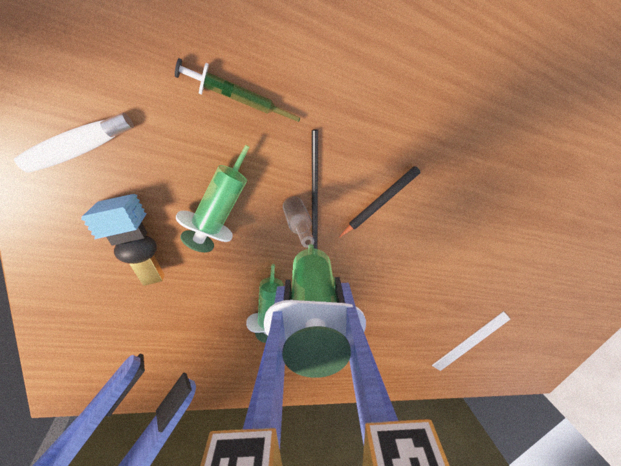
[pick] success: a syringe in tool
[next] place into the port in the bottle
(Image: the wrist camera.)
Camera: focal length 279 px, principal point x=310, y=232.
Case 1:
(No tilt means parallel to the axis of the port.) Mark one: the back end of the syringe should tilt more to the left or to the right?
right
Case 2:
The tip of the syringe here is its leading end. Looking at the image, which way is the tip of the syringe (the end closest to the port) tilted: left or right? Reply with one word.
right
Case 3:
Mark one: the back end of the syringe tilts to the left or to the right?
left
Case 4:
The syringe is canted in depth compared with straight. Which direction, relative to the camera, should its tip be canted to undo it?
Toward the camera
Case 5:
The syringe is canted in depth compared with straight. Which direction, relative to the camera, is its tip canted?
Away from the camera
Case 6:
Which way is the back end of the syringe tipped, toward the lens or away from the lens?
Toward the lens
